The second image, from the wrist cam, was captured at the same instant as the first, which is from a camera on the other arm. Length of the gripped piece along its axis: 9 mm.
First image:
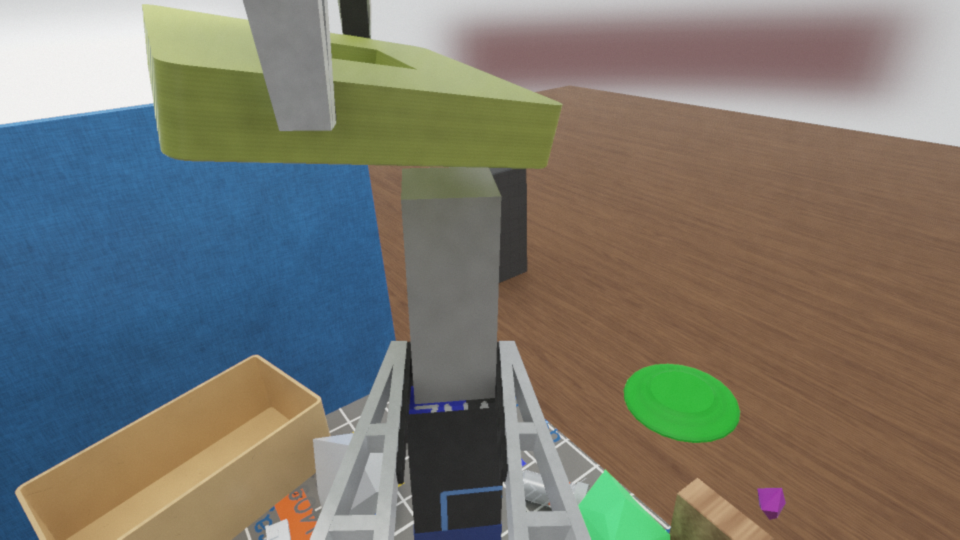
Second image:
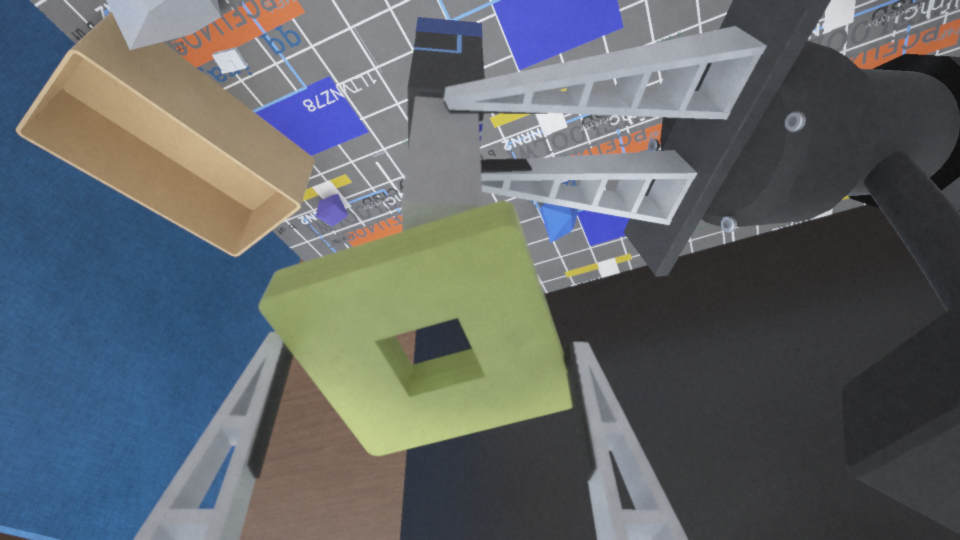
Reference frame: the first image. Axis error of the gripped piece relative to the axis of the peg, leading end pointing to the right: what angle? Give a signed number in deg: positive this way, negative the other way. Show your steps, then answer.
Leading end at (338, 113)
10 mm back along its center line: (343, 44)
If it were straight, that would be at (329, 42)
The difference has a component of 13.0 px to the right
At about 7.15 px/mm, that's 13.0 / 7.15 = 1.8 mm
Its rear end leans asin(1.8 / 10) = 10° that way, so its leading end points to the left
Answer: -10

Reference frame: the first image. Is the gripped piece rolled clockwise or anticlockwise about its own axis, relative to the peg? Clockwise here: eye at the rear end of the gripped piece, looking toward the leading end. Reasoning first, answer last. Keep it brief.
Across its leading end, its midline runs from (152, 100) to (472, 123)
Matched to the peg, that would run from (166, 85) to (490, 139)
So it's rolled about 23° anticlockwise
Answer: Anticlockwise

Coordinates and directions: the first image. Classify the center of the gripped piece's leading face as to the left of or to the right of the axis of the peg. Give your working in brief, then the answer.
Leading end at (338, 113), peg at (448, 181)
Gap along the axis ≈ 11.1 mm
Pushed straight on, it lands at (346, 183)
Its miss has a component of 101.7 px to the left
Scale that way ≈ 6.15 px/mm
Offset = 101.7 / 6.15 = 16.5 mm
Answer: Left

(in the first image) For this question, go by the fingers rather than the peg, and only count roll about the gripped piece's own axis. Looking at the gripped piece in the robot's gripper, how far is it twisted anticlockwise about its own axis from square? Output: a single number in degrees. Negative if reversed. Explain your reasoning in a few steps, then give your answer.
Across its leading end, its midline runs from (152, 100) to (472, 123)
Square in the fingers, that would run from (166, 85) to (490, 139)
So it's rolled about 23° anticlockwise
Answer: 23
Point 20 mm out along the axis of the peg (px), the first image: (445, 51)
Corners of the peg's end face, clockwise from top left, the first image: (402, 168), (488, 166), (501, 196), (400, 199)
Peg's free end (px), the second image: (440, 233)
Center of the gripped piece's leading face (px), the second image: (433, 328)
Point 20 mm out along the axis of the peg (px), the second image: (437, 310)
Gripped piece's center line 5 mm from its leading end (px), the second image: (432, 345)
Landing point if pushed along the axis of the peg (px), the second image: (435, 288)

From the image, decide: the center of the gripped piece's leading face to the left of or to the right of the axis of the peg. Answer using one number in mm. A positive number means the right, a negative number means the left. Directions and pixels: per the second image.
-0.6
